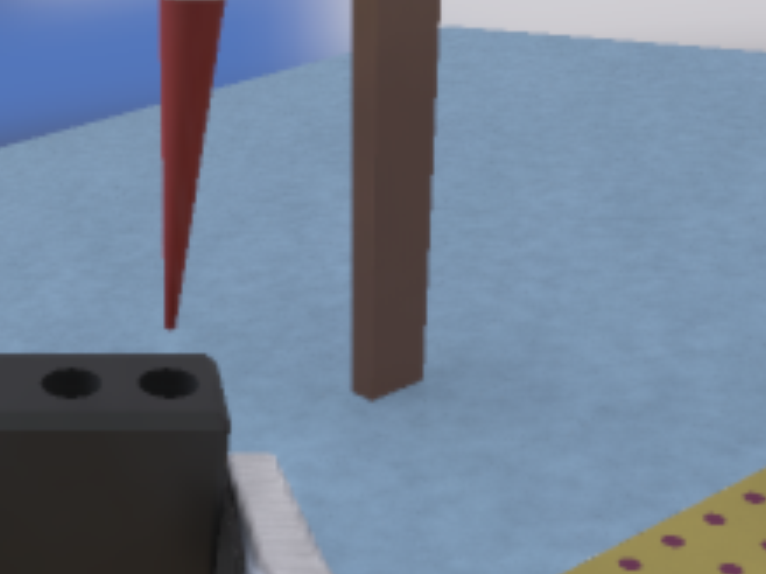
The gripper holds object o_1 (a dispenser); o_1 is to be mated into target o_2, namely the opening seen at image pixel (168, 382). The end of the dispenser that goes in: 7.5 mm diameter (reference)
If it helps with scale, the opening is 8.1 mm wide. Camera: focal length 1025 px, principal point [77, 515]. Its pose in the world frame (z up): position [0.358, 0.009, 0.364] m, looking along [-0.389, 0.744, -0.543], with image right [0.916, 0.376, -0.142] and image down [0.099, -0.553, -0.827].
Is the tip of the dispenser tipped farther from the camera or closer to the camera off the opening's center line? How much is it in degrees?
0°

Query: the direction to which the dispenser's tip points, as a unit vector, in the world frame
[-0.16, 0.00, -0.99]

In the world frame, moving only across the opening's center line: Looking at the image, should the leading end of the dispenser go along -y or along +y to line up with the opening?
-y

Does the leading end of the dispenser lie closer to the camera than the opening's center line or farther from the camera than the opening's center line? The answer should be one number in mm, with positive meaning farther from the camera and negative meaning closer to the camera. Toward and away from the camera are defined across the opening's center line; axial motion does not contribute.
+6

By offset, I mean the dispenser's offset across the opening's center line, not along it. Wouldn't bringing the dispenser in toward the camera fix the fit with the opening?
Yes

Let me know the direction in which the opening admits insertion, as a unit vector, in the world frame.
[-0.15, 0.00, -0.99]

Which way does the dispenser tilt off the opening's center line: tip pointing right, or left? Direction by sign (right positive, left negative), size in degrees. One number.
0

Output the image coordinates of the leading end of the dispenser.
[170, 327]

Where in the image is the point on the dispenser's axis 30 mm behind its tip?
[185, 93]

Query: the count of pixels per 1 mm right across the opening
7.6

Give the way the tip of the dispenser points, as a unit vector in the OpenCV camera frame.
[-0.01, 0.80, 0.60]

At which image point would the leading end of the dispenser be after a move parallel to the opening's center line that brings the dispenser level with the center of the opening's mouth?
[168, 361]
